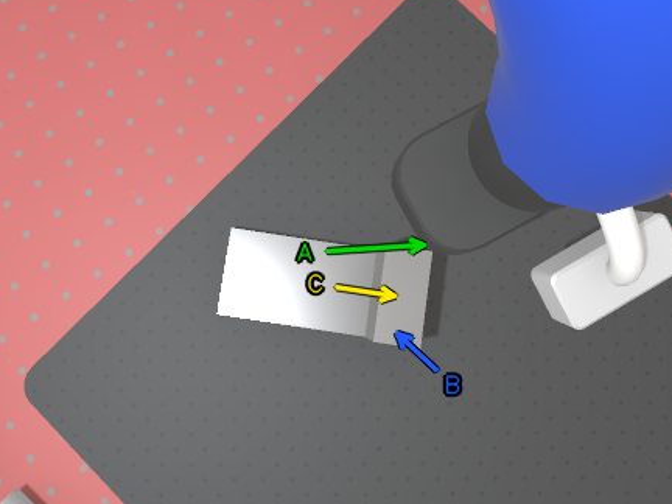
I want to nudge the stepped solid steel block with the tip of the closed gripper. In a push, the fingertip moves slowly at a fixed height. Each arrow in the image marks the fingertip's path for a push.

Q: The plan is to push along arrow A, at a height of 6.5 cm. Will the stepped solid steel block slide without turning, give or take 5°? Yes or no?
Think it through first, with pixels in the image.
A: The push goes from (328, 251) to (423, 245).
In the image, it goes mostly right.
The center of mass is at (350, 289). Projected to the push's height, it's at (355, 289).
The push's line passes above the center of mass.
Pushing right, above the center of mass, turns it clockwise.
Answer: No
